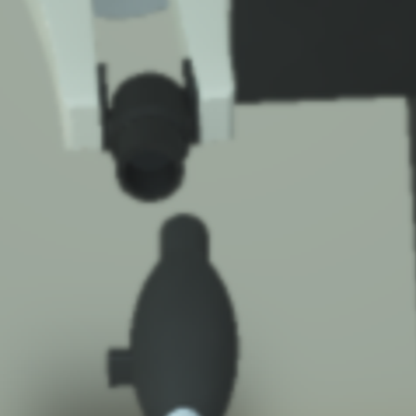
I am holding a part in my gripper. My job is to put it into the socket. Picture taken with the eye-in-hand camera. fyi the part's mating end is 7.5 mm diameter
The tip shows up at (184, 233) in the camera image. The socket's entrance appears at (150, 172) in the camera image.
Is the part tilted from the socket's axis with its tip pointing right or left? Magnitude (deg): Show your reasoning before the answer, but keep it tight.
Tip at (184, 233)
30 mm back along its center line: (184, 372)
If it were straight, that would be at (192, 369)
The difference has a component of 8.0 px left
At about 7.91 px/mm, that's 8.0 / 7.91 = 1.0 mm
Its tail end leans asin(1.0 / 30) = 2° that way, so its tip points right
Answer: right, 2 degrees
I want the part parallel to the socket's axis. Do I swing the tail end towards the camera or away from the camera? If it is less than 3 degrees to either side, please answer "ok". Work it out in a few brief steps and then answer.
If it were straight, the part would be seen about 34° from end-on
It's seen about 35° from end-on
Its tail end leans 35 - 34 = 1° away from the camera, so its tip points towards the camera
Answer: ok
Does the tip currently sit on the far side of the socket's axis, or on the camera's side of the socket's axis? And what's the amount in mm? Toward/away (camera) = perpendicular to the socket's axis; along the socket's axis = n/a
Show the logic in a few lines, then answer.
Tip at (184, 233), socket at (150, 172)
Gap along the axis ≈ 18.1 mm
Pushed straight in, it lands at (180, 170)
Its miss has a component of 1.6 px towards the camera
Scale that way ≈ 5.3 px/mm
Offset = 1.6 / 5.3 = 0.3 mm
Answer: camera's side, 0.3 mm
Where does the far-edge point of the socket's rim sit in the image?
(151, 195)
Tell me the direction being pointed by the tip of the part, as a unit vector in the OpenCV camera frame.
[0.00, -0.37, 0.93]
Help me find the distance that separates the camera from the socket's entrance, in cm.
19.7 cm
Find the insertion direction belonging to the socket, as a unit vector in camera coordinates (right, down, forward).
[-0.04, -0.35, 0.94]
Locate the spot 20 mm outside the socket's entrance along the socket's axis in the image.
(151, 243)
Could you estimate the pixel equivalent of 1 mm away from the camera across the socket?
5.3
